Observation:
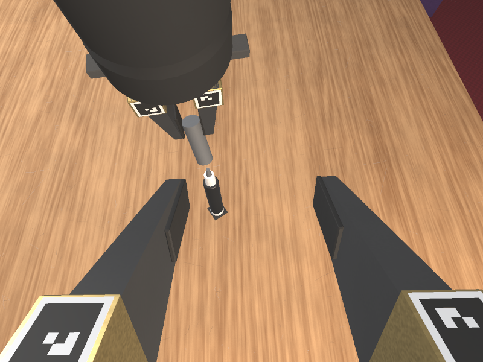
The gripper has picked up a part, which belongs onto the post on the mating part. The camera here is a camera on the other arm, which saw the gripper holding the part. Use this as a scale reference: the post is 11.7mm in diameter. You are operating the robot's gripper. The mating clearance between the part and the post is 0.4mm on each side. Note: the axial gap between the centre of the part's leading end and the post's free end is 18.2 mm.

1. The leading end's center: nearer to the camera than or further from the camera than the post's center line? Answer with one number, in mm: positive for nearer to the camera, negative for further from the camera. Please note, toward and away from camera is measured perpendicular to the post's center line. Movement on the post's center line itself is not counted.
0
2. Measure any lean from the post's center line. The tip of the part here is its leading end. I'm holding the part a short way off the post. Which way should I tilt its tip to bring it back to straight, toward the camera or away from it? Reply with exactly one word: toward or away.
away
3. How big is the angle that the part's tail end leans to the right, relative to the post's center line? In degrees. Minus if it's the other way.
-5.0
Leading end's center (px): (204,159)
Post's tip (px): (207,169)
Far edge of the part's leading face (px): (203,153)
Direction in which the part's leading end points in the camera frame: [0.14, 0.60, 0.79]
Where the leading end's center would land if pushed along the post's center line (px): (207,169)
